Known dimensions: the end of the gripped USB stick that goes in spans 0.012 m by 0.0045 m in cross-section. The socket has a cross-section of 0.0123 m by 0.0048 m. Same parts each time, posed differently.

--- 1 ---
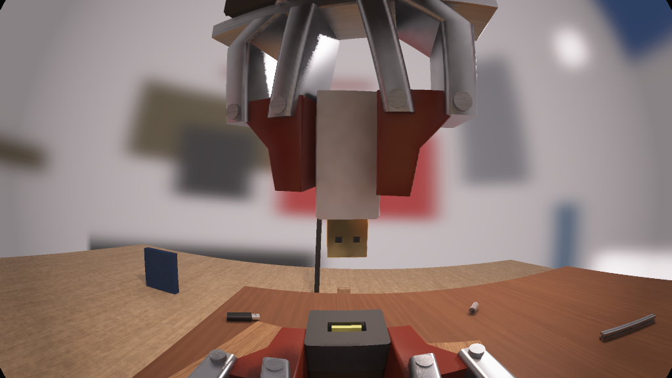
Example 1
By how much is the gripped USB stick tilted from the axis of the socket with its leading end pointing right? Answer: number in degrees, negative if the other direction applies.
0
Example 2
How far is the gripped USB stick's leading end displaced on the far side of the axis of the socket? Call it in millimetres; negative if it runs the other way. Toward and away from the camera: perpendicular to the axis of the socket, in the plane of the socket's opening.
+8
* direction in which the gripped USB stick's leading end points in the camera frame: [0.00, 1.00, 0.06]

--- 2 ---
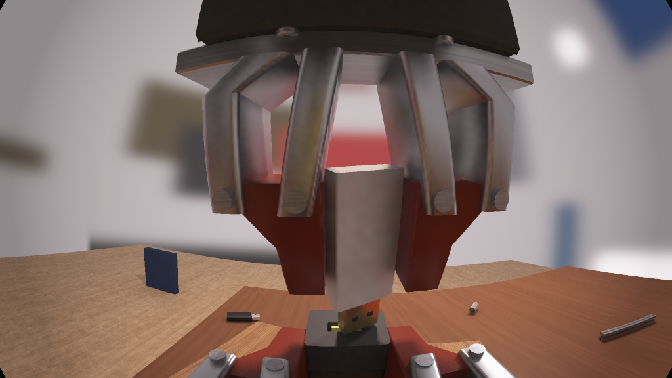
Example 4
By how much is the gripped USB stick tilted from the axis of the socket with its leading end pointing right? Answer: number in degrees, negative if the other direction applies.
0
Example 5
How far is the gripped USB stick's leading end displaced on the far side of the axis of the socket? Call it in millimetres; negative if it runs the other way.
0
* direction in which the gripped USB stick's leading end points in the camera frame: [0.00, 0.97, 0.24]

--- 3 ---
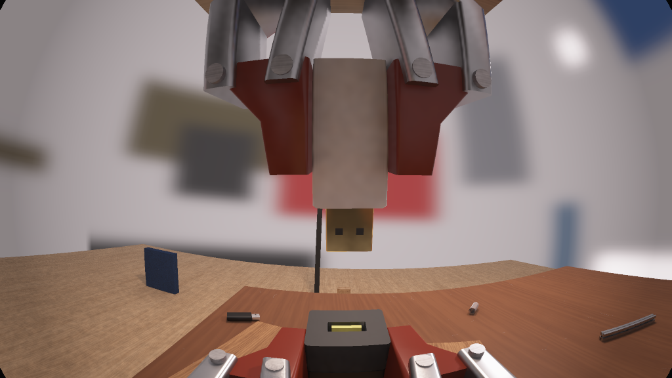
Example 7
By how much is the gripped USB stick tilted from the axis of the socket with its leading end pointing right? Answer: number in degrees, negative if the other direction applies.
0
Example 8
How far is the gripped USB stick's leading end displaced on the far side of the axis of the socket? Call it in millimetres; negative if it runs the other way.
0
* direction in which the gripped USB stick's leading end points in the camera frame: [0.00, 0.99, 0.15]

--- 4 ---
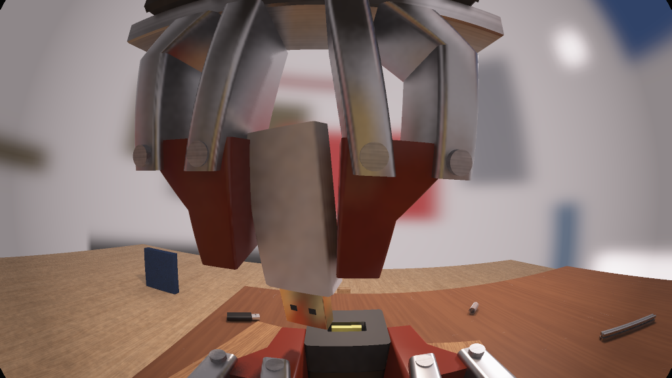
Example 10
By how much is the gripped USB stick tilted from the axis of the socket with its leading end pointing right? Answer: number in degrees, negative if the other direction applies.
+5
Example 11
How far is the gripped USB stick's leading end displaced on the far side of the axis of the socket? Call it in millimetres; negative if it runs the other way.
-8
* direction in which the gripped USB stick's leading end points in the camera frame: [0.09, 0.98, 0.15]

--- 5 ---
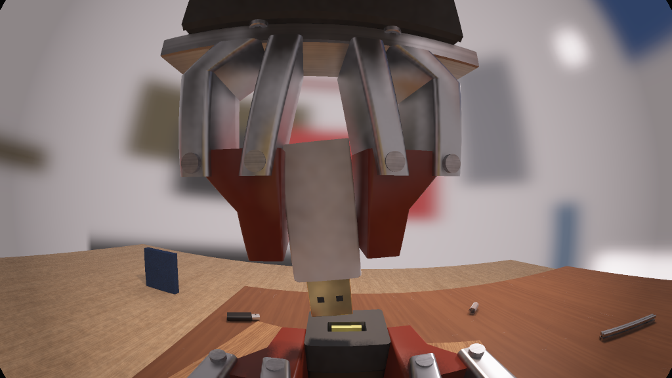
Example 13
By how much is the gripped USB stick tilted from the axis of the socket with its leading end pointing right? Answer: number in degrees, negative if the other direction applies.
+6
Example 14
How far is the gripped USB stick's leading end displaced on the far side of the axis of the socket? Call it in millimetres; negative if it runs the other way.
-2
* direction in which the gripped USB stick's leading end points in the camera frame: [0.09, 1.00, 0.00]

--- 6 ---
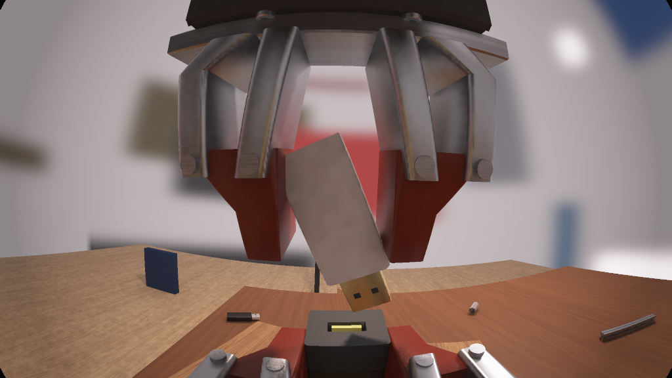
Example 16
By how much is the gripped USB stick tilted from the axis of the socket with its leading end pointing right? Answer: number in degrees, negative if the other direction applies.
+22
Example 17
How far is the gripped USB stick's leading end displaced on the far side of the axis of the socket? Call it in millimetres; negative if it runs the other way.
+1
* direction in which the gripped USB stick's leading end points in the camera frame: [0.37, 0.92, 0.12]

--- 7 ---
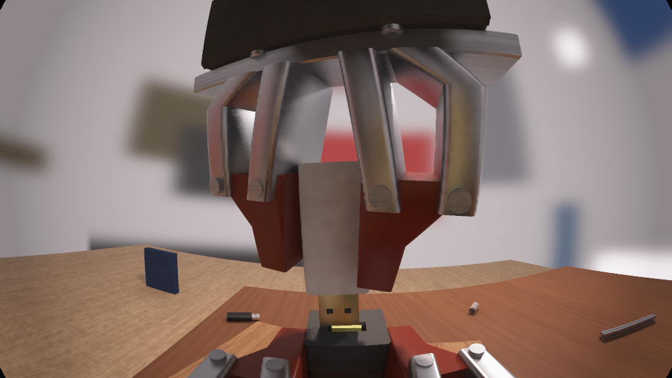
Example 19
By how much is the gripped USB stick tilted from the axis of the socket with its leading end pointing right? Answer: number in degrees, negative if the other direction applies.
+3
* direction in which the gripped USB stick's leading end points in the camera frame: [0.04, 1.00, 0.04]

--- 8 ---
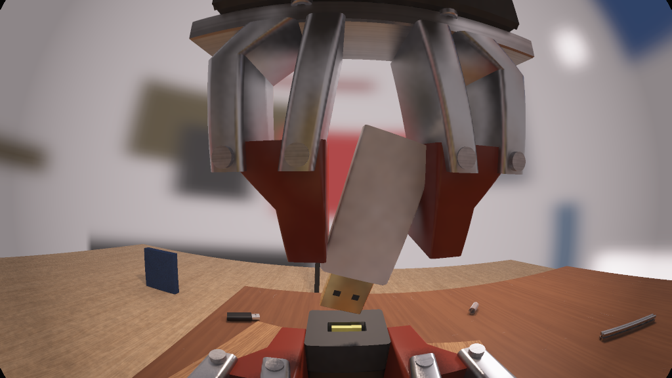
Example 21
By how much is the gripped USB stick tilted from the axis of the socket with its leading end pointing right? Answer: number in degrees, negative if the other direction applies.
-17
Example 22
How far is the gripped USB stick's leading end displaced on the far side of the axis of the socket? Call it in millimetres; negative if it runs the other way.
-2
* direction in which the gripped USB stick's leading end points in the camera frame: [-0.29, 0.94, 0.16]
